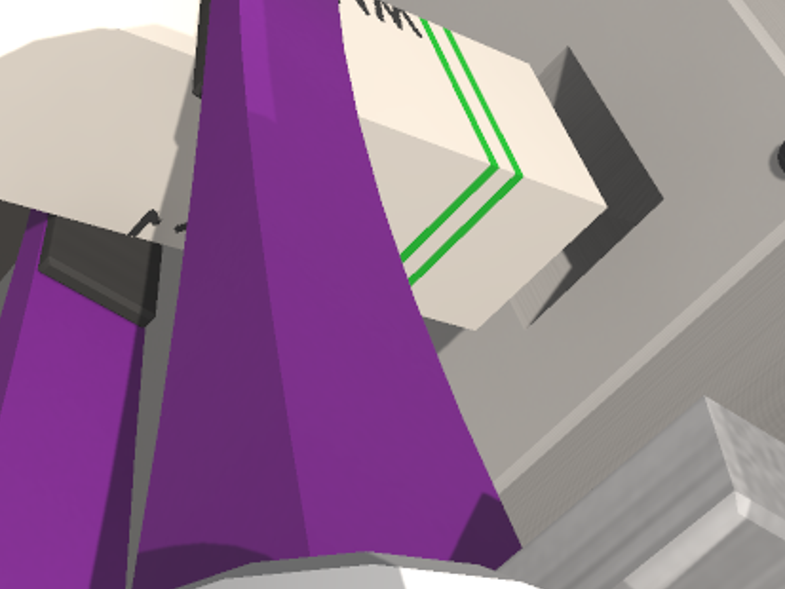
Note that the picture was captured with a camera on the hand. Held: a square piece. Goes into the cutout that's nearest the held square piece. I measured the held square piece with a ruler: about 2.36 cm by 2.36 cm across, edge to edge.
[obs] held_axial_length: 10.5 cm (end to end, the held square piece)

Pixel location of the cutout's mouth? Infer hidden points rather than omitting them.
(546, 184)
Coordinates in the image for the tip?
(503, 194)
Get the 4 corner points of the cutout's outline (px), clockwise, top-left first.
(568, 44), (664, 199), (524, 330), (445, 172)
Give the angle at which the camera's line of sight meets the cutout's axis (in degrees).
41.3
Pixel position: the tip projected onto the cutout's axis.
(470, 163)
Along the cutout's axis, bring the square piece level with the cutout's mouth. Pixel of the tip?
(580, 214)
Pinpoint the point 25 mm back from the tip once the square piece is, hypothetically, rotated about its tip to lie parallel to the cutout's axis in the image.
(356, 156)
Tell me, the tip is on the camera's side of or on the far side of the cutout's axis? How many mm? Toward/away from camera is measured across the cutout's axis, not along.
6.6 mm to the camera's side
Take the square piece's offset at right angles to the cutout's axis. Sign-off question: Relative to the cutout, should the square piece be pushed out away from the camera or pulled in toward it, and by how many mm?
Out away from the camera, 6.6 mm
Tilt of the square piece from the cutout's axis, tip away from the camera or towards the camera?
Towards
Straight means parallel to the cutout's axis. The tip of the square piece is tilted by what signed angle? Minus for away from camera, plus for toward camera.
+2.0°
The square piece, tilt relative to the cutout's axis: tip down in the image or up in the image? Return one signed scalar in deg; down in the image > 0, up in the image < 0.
3.4
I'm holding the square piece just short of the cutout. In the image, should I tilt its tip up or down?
Up
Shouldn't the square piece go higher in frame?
Yes
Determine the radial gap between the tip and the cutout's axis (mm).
7.1
